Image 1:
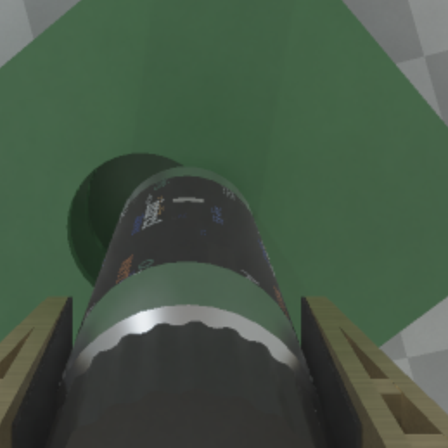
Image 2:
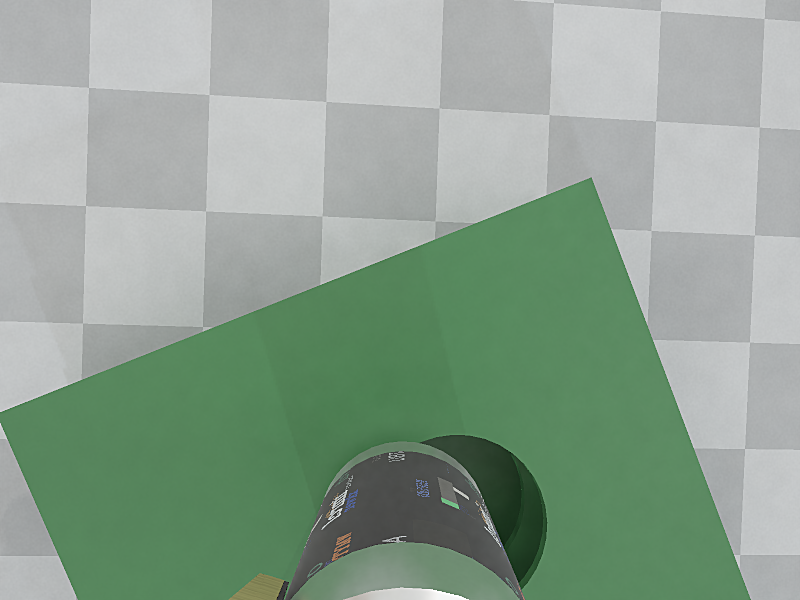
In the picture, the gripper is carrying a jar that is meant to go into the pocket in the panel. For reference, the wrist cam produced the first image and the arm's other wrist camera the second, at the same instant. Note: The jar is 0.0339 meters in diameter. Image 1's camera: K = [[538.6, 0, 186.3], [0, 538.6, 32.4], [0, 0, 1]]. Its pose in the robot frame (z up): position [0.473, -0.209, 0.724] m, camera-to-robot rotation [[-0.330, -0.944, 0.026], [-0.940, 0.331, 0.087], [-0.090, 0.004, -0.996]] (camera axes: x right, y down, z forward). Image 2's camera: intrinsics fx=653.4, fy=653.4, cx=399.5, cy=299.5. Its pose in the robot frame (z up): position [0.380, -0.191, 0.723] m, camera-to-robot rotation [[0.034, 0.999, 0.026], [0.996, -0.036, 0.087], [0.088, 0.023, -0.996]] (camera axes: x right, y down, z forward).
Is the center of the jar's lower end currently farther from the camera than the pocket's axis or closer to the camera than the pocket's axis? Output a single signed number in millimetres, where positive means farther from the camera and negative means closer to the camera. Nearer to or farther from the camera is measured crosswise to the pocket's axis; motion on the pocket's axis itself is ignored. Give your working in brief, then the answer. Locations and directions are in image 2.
Image 2: leading end at (403, 521), pocket at (455, 528)
Image 1: leading end at (186, 232), pocket at (142, 230)
Let g be the gap along the axis, d the offset away from image 2's camera, and s the offset to the right in image 2
s ≈ -9.8 mm
In image 2 it looks -5.6 mm out along the axis: 0.39 g + 0.92 d + 0.08 s = -5.6
In image 1 it looks -4.2 mm out along the axis: 0.38 g - 0.43 d + 0.82 s = -4.2
Solving: g = 2.8 mm, d = -6.4 mm
Final answer: -6.4
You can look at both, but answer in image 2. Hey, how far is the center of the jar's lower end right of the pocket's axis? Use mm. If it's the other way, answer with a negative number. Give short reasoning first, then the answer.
Leading end at (403, 521), pocket at (455, 528)
Gap along the axis ≈ 2.6 mm
Pushed straight in, it lands at (401, 517)
Its miss has a component of 46.5 px left
Scale that way ≈ 4.77 px/mm
Offset = 46.5 / 4.77 = 9.7 mm
Final answer: -9.7
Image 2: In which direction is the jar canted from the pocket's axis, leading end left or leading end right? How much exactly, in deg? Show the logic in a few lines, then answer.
Leading end at (403, 521)
30 mm back along its center line: (404, 585)
If it were straight, that would be at (420, 589)
The difference has a component of 14.1 px left
At about 6.3 px/mm, that's 14.1 / 6.3 = 2.2 mm
Its rear end leans asin(2.2 / 30) = 4° that way, so its leading end points right
Final answer: right, 4°
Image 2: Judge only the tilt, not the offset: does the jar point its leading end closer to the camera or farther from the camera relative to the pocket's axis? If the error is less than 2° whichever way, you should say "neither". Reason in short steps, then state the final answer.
Leading end at (403, 521)
30 mm back along its center line: (404, 585)
If it were straight, that would be at (420, 589)
The difference has a component of 9.4 px closer to the camera
At about 6.11 px/mm, that's 9.4 / 6.11 = 1.5 mm
Its rear end leans asin(1.5 / 30) = 3° that way, so its leading end points farther from the camera
Final answer: farther
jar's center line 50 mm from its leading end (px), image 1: (186, 350)
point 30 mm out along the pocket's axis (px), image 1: (116, 285)
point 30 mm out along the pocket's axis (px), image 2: (486, 595)
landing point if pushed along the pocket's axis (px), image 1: (187, 228)
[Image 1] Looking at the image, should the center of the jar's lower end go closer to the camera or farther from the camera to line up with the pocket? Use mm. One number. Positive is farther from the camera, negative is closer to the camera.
+4.6
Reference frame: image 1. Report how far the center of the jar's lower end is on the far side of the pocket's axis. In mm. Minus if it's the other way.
-4.6
